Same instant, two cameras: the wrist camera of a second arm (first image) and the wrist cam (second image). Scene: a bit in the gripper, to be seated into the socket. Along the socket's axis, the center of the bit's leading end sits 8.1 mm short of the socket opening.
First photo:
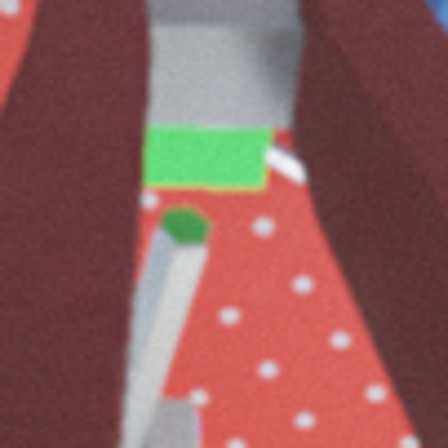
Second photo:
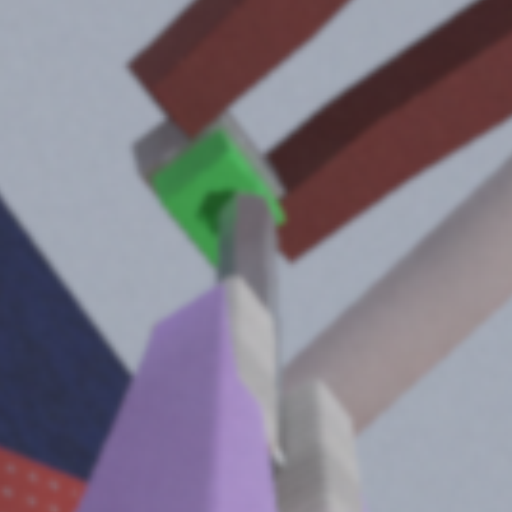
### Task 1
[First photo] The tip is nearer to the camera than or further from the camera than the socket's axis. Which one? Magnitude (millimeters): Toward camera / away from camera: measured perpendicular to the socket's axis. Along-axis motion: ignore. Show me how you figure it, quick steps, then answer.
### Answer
The first photo: tip at (185, 225), socket at (199, 153)
The second photo: tip at (247, 214), socket at (222, 212)
Let g be the gap along the axis, d the offset away from the first photo's camera, and s the offset to the right in the first photo
s ≈ -0.7 mm
In the first photo it looks 8.6 mm out along the axis: 0.76 g - 0.65 d = 8.6
In the second photo it looks 3.1 mm across the axis (right is positive): -0.9 d + 0.43 s = 3.1
Solving: g = 8.1 mm, d = -3.8 mm
Answer: 3.8 mm nearer
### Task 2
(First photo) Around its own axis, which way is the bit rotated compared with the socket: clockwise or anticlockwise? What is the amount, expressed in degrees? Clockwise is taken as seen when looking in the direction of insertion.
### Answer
12° clockwise
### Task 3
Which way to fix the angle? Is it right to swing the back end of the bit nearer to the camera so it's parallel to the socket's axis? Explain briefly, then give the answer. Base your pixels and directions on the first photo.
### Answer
Tip at (185, 225)
30 mm back along its center line: (142, 366)
If it were straight, that would be at (168, 391)
The difference has a component of 18.9 px further from the camera
At about 5.92 px/mm, that's 18.9 / 5.92 = 3.2 mm
Its back end leans asin(3.2 / 30) = 6° that way, so its tip points nearer to the camera
Answer: Yes
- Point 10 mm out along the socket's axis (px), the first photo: (192, 216)
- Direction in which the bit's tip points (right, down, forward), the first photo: [0.12, -0.70, -0.70]
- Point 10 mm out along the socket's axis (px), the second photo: (233, 241)
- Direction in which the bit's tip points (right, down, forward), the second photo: [0.00, -0.43, 0.91]
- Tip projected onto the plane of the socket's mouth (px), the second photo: (238, 191)
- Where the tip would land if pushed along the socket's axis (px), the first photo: (190, 174)
